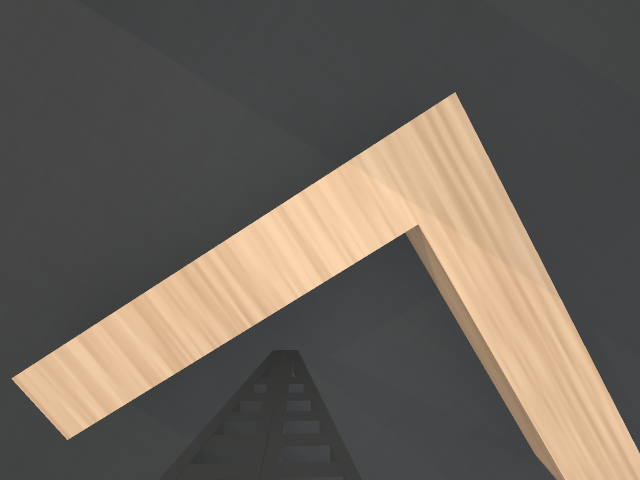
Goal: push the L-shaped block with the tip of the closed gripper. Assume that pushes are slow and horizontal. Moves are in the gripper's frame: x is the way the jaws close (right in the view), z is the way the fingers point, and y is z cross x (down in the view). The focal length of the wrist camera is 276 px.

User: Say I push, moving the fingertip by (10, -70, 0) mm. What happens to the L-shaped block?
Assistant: It slides, and turns clockwise by about 30° (seen from above).

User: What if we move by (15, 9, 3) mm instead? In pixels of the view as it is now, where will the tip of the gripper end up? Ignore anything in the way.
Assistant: (328, 373)
